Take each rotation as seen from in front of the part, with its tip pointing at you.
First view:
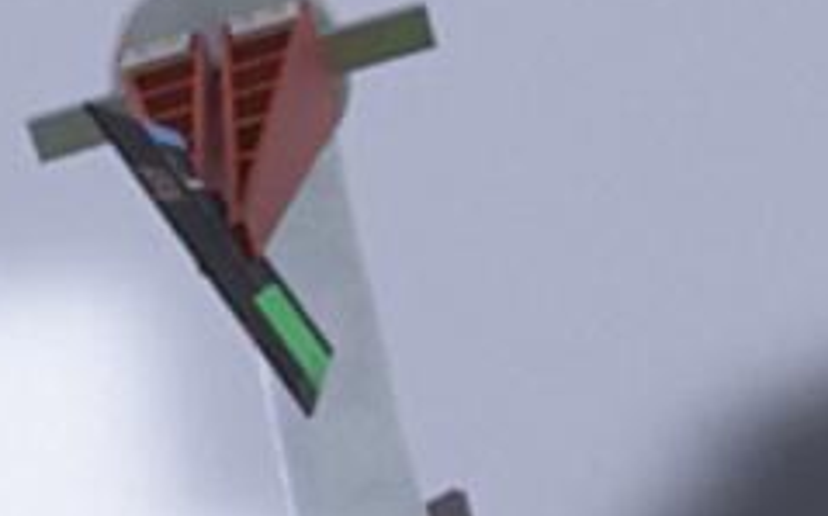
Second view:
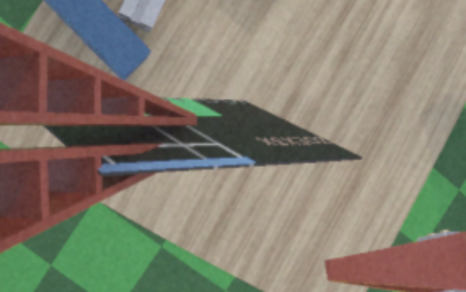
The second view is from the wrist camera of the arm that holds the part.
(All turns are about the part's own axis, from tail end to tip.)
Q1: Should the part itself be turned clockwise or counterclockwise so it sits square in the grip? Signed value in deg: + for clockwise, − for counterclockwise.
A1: 20
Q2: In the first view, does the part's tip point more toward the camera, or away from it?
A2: Toward
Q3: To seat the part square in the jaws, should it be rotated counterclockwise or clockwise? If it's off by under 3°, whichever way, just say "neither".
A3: Clockwise
